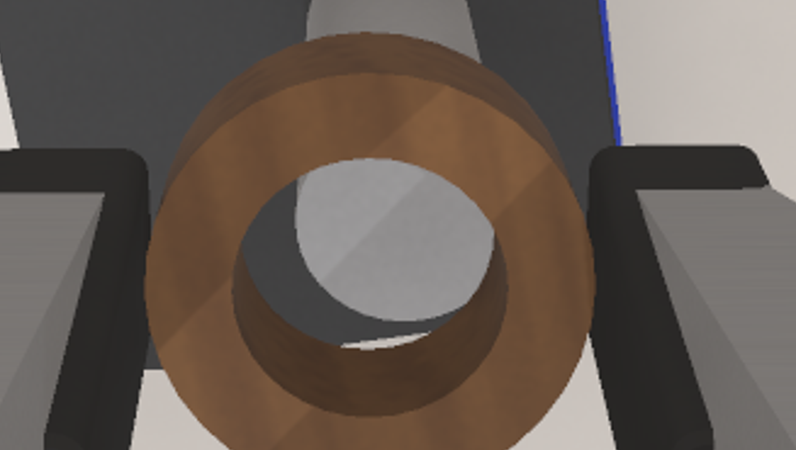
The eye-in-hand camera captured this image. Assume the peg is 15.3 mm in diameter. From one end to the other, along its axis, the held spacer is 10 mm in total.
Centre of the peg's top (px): (405, 221)
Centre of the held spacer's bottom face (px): (367, 231)
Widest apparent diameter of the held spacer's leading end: 413 px
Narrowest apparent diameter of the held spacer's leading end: 387 px
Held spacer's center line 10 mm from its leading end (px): (369, 288)
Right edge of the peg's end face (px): (514, 215)
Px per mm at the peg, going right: 14.3
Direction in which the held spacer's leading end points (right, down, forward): [0.00, -0.24, 0.97]
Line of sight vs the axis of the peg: 24 degrees
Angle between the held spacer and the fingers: 9 degrees
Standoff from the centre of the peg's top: 6.9 mm
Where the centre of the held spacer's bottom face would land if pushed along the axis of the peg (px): (365, 190)
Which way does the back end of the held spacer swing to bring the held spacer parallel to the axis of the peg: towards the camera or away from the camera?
Away
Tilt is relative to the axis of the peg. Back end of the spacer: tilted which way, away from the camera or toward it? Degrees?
Toward the camera, 3°
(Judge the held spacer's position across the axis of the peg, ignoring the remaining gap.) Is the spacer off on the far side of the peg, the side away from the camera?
No
